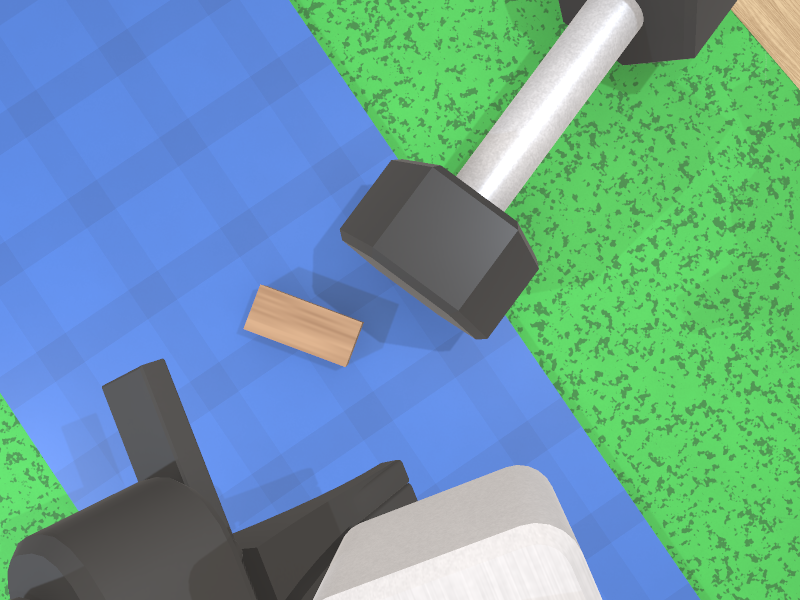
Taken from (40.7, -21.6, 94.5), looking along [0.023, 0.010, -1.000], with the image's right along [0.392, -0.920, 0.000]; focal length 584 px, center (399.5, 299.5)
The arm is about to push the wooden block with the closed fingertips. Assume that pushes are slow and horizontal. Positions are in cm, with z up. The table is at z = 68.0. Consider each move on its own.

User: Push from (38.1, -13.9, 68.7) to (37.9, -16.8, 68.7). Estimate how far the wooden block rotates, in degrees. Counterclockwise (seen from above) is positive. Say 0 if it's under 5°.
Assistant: 19

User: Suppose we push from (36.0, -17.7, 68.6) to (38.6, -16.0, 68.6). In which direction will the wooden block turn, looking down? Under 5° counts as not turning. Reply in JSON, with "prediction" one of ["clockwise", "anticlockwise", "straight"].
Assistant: {"prediction": "clockwise"}

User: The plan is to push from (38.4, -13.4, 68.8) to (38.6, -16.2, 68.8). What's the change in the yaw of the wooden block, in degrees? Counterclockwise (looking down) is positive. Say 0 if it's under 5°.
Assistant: 0

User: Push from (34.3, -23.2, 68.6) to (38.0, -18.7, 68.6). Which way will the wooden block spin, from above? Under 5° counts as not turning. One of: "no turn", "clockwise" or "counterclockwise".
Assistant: counterclockwise

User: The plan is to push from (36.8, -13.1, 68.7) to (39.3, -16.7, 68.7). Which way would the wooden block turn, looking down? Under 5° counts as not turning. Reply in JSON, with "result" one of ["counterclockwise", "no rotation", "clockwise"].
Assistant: {"result": "clockwise"}

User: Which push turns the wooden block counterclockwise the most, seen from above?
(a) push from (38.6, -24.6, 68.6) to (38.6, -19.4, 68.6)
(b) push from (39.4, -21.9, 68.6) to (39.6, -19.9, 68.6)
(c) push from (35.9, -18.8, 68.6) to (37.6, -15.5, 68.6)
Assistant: (b)
